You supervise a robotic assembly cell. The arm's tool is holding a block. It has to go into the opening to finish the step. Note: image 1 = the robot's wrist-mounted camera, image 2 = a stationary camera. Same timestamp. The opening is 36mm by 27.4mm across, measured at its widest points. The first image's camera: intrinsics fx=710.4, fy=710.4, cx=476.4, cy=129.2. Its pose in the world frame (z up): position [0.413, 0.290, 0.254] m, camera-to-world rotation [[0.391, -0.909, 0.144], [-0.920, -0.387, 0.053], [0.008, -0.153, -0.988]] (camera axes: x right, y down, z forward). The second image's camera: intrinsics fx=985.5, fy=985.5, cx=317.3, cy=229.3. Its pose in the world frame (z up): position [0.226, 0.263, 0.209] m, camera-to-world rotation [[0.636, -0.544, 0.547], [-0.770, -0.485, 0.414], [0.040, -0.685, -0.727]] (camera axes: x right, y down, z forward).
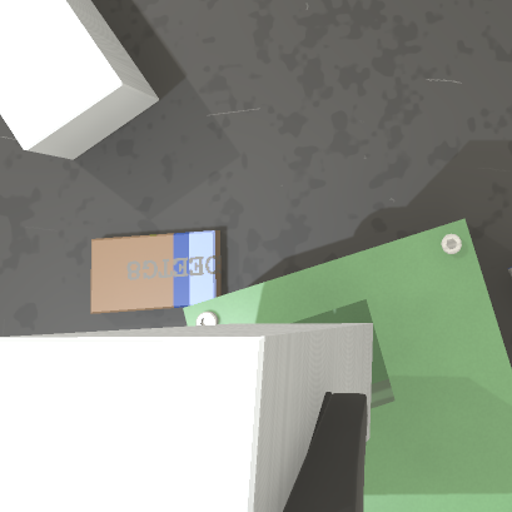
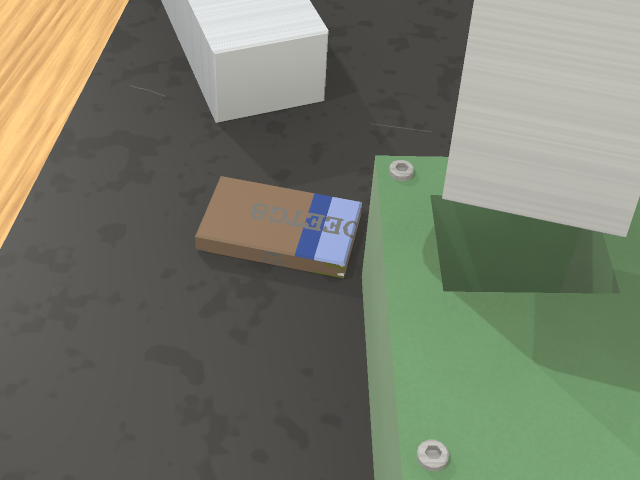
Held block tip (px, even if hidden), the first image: [300, 379]
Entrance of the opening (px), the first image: [315, 370]
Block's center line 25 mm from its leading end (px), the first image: [268, 391]
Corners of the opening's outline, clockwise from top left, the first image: [236, 340], [366, 299], [395, 400], [262, 444]
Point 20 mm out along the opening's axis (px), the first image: [296, 386]
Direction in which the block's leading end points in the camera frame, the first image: [0.02, 0.24, 0.97]
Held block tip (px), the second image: [539, 179]
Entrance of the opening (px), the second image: [521, 242]
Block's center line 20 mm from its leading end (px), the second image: [560, 94]
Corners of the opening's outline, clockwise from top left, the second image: [430, 195], [592, 197], [620, 293], [443, 291]
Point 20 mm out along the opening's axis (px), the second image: [540, 173]
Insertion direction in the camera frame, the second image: [-0.04, 0.69, 0.73]
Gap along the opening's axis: 17.5 mm
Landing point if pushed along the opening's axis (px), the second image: [522, 239]
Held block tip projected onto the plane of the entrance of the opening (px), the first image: [315, 366]
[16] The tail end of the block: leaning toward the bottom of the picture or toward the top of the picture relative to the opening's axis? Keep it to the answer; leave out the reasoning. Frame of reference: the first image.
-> Up
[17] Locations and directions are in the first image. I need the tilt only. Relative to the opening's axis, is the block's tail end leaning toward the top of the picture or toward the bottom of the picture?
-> Up
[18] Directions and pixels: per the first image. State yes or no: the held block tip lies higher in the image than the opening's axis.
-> Yes
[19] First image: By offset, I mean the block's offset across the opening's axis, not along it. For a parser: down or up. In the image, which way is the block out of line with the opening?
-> up
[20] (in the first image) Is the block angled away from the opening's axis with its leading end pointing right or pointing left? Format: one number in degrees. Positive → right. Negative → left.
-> 1
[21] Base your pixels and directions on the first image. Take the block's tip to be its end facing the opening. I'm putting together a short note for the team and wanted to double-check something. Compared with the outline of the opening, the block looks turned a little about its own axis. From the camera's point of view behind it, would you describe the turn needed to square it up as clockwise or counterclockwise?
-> Counterclockwise
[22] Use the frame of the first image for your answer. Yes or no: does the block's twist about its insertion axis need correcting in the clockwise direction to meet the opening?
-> No
